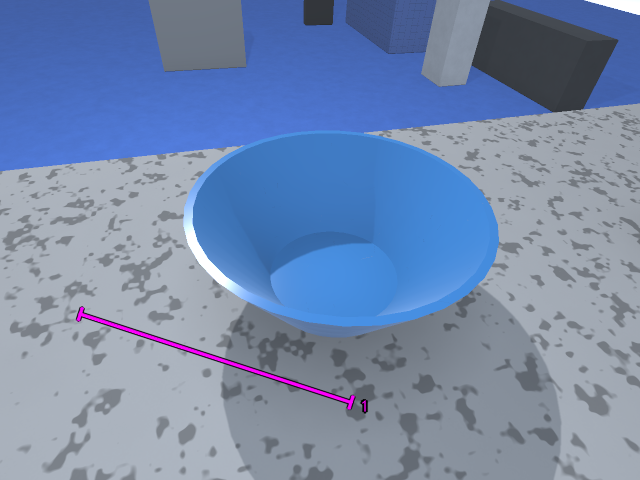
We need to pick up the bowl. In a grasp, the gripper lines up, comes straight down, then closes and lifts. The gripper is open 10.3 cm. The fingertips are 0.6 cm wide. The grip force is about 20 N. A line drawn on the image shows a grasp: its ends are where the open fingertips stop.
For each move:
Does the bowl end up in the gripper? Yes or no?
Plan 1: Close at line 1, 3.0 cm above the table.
No
